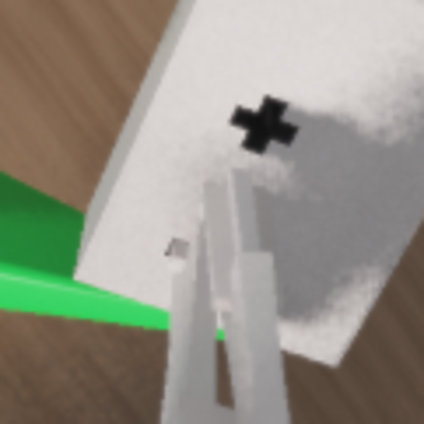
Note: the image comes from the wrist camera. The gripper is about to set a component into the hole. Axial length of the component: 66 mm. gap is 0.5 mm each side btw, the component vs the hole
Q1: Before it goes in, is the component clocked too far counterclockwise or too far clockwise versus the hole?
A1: counterclockwise

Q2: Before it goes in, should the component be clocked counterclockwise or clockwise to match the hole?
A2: clockwise

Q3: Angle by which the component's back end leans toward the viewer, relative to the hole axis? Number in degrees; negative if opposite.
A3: -13

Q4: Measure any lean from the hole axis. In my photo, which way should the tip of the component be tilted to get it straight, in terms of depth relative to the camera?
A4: Away from the camera

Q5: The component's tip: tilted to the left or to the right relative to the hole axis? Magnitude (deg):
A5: 7° left

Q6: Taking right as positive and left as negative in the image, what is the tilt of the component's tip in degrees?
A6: -7°

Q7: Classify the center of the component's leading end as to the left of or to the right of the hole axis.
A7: Left

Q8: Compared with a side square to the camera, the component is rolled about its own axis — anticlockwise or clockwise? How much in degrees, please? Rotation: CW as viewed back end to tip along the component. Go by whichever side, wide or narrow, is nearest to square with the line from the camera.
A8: 15° clockwise
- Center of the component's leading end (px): (234, 190)
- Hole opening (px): (263, 125)
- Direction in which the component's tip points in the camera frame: [-0.09, -0.70, 0.71]
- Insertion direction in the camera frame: [0.03, -0.52, 0.85]
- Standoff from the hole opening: 14 mm
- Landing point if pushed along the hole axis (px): (238, 124)
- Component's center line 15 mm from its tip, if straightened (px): (230, 274)
